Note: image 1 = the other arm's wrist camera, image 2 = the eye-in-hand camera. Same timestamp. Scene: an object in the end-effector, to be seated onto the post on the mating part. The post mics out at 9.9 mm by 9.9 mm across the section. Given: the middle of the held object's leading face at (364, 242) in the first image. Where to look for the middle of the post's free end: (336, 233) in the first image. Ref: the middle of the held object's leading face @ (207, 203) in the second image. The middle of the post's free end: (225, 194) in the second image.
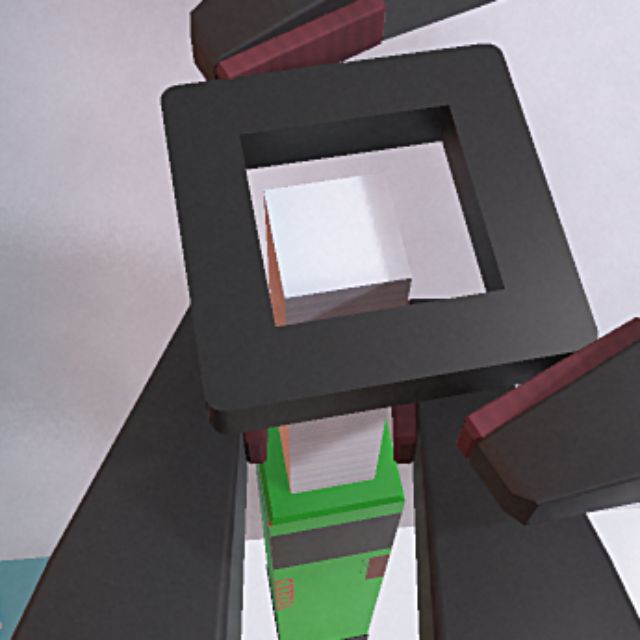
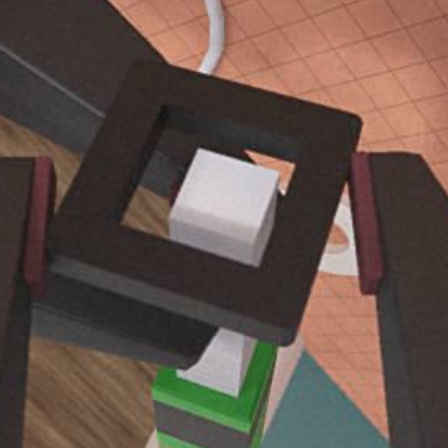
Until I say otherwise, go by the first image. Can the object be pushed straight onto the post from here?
Yes. It's lined up and straight, so push it straight on.
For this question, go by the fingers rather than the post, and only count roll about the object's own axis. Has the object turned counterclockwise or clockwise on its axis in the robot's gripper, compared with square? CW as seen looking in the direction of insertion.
Clockwise
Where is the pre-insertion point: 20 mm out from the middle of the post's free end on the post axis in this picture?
(345, 64)
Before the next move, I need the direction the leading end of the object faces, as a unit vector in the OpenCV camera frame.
[-0.03, 0.47, 0.88]
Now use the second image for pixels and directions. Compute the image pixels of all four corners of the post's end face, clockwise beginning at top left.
(198, 148), (280, 172), (253, 243), (168, 217)
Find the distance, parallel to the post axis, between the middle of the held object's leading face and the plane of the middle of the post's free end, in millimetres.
0 mm
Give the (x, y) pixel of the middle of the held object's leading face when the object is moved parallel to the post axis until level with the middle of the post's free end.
(207, 204)
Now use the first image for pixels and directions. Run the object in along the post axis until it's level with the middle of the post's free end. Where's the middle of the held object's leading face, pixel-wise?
(363, 244)
